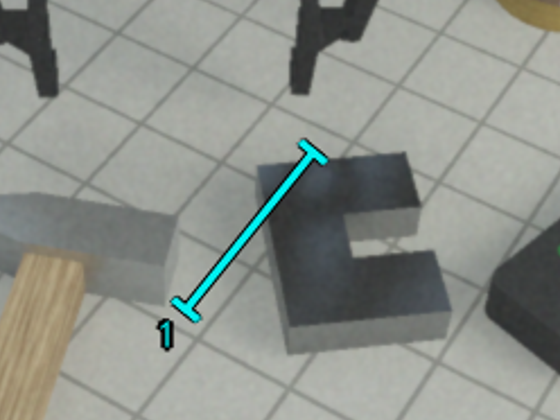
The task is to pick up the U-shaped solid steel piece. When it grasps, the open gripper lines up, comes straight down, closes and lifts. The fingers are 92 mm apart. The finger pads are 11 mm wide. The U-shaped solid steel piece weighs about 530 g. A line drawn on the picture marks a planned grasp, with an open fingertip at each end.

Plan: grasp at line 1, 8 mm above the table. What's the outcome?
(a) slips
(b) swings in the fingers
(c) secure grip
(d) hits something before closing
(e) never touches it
a
